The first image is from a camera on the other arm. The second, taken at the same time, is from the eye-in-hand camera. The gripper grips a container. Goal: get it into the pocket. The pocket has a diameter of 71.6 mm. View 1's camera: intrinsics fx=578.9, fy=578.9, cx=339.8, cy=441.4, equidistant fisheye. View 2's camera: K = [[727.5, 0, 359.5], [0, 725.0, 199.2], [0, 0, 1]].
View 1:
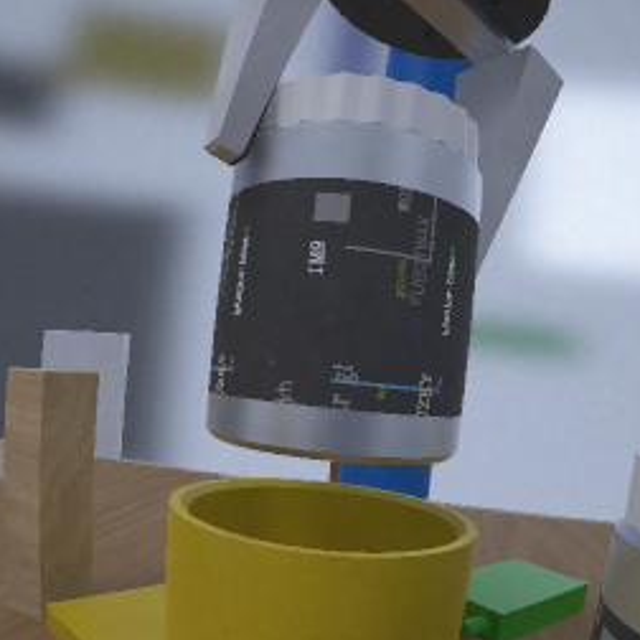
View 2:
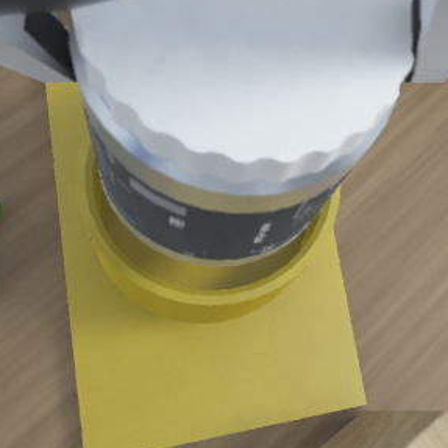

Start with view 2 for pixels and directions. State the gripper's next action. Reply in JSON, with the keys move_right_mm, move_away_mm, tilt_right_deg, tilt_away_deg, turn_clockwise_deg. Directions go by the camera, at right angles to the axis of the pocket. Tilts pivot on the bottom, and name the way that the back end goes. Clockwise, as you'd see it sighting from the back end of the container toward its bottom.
{"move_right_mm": 0.0, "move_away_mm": 0.1, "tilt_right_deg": -1, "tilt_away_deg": 0, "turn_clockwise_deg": 0}
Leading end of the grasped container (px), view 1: (330, 443)
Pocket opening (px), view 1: (324, 508)
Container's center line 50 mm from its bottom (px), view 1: (350, 252)
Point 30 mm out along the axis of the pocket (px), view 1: (336, 395)
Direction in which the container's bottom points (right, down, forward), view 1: [-0.10, 0.99, 0.12]
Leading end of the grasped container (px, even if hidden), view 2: (217, 157)
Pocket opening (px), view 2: (213, 175)
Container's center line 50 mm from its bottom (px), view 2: (234, 84)
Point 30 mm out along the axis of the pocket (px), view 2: (220, 142)
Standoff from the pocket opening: 17.4 mm
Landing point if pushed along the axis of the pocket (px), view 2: (213, 175)
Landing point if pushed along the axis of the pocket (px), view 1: (323, 508)
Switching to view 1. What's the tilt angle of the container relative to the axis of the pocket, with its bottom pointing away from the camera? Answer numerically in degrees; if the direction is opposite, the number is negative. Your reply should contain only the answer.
1
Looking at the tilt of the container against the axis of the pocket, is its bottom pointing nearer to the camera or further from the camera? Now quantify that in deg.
Further, 1°
